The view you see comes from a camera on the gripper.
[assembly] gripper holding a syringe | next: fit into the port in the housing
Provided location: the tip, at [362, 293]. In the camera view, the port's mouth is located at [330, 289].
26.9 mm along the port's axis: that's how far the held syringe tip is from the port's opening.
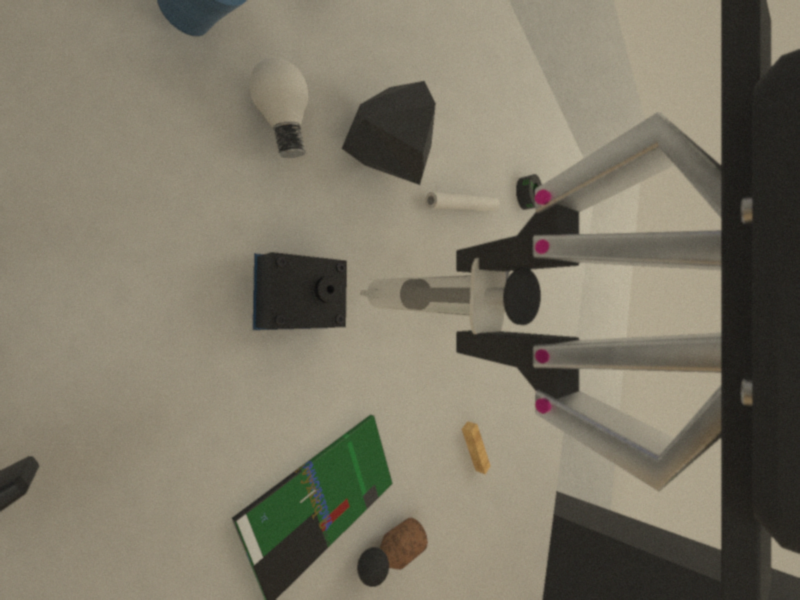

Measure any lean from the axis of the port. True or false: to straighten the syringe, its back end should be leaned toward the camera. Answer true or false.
false
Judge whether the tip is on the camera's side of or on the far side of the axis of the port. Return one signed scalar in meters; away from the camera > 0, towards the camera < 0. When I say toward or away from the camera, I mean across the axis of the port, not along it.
0.006
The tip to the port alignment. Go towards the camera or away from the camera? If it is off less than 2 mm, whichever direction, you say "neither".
Towards
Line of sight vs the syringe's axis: 30°
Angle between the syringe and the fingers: 3°
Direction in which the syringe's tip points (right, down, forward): [-0.60, -0.03, 0.80]
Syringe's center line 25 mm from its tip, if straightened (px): [389, 291]
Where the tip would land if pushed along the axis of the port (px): [339, 294]
